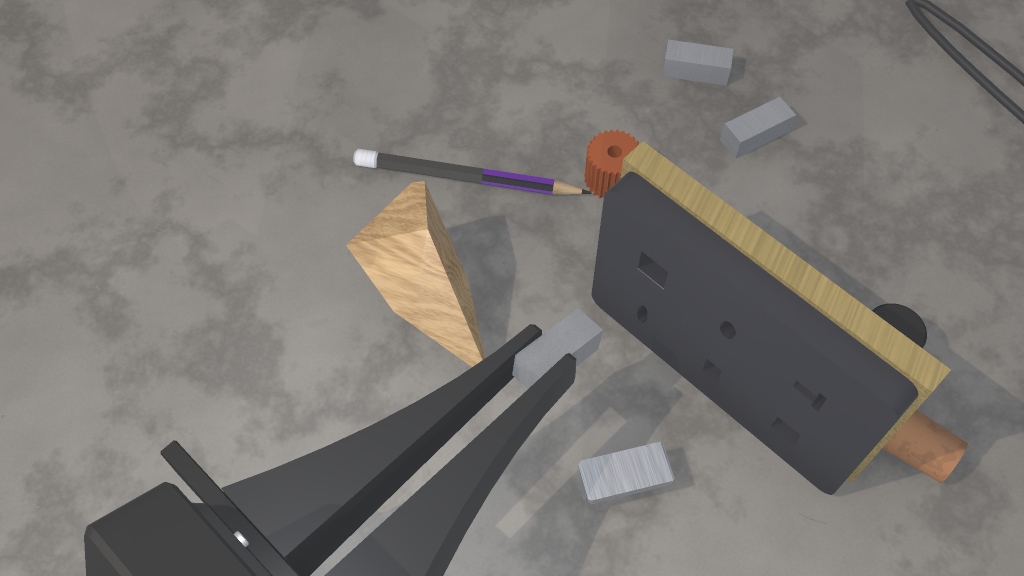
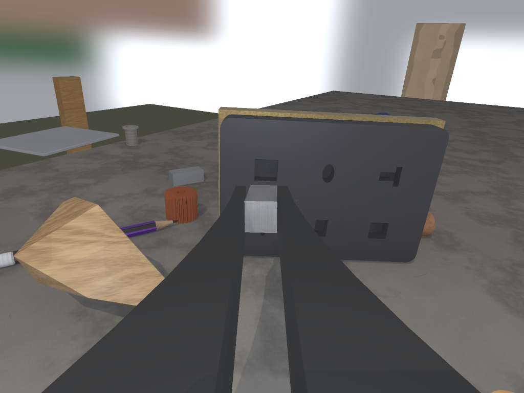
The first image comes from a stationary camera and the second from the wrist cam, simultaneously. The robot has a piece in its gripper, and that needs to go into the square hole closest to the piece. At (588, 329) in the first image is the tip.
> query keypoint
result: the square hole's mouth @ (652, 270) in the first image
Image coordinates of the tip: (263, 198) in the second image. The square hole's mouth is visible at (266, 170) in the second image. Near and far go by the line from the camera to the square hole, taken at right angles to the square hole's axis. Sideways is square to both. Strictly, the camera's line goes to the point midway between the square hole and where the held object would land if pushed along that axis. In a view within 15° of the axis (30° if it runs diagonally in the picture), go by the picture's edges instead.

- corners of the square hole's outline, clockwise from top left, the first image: (641, 251), (667, 272), (663, 289), (637, 268)
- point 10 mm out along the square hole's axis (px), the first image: (633, 288)
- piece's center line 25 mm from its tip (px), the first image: (534, 369)
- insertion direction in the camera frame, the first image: [0.70, -0.63, 0.34]
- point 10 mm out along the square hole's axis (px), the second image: (266, 177)
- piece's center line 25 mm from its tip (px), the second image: (261, 213)
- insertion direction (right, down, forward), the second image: [0.00, -0.40, 0.92]
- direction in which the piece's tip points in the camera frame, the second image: [0.04, -0.23, 0.97]
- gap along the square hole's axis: 31.0 mm
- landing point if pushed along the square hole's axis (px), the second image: (263, 174)
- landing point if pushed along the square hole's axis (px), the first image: (648, 271)

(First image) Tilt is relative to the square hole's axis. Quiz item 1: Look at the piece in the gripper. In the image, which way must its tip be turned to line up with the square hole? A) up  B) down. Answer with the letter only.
A

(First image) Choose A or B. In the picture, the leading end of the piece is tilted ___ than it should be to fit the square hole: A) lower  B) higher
A

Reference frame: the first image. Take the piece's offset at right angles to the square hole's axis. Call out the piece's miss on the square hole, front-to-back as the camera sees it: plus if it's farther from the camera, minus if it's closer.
+2.5 mm

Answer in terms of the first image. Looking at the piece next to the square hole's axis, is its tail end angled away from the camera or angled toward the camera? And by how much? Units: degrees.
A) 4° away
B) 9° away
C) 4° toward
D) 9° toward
D

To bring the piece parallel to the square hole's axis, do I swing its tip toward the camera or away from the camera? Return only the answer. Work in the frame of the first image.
toward

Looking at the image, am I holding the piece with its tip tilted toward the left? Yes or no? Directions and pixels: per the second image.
No

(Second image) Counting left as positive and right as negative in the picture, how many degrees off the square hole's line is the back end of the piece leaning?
2°

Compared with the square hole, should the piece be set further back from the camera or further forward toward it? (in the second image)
Further forward

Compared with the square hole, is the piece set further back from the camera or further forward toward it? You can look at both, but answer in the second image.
Further back
